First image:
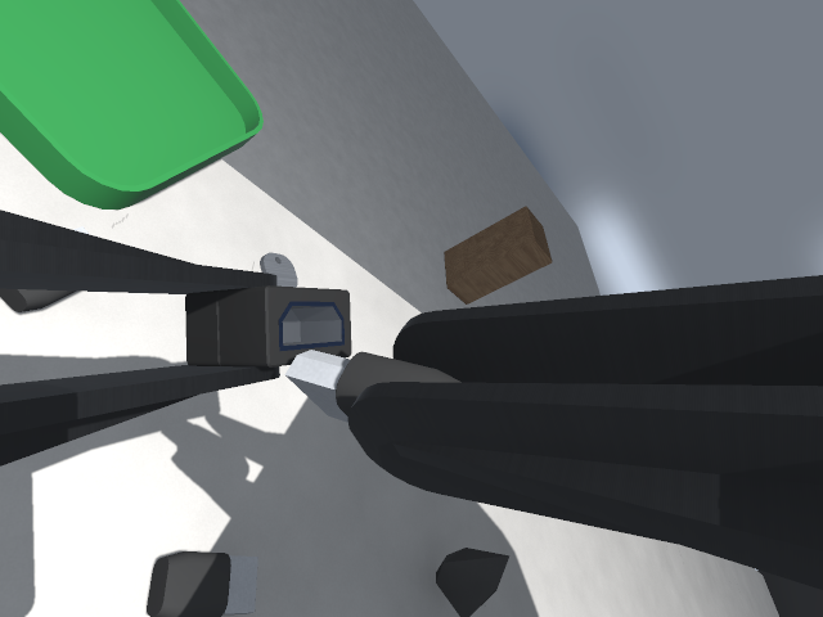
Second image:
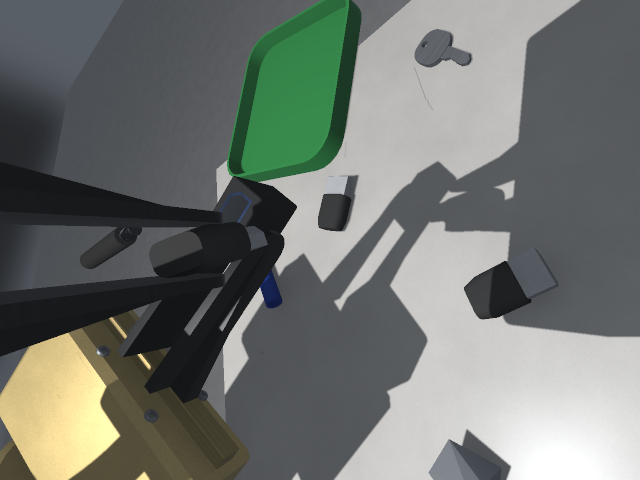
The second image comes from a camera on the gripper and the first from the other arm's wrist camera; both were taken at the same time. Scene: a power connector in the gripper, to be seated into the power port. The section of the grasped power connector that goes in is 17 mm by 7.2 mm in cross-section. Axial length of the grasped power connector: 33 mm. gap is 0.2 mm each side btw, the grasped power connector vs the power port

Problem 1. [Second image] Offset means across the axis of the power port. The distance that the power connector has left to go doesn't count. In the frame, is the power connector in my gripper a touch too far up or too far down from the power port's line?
down

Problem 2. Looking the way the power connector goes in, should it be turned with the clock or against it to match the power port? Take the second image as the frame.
Against it

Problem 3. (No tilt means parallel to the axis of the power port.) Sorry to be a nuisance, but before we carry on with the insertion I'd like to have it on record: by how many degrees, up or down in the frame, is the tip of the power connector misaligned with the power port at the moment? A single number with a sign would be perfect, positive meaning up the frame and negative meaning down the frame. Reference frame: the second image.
+6.0°

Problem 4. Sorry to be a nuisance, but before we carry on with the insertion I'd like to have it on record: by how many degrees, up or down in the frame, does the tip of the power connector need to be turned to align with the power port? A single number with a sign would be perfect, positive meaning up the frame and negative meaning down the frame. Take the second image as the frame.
-6.0°

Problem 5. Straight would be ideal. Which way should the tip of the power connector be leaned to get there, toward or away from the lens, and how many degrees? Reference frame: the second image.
Toward the lens, 9.5°

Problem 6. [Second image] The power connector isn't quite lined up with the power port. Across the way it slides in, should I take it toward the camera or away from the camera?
away

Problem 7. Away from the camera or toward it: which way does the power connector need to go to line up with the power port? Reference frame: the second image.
away

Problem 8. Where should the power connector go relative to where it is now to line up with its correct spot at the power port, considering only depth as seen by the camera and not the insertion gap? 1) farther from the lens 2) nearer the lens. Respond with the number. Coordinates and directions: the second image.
1
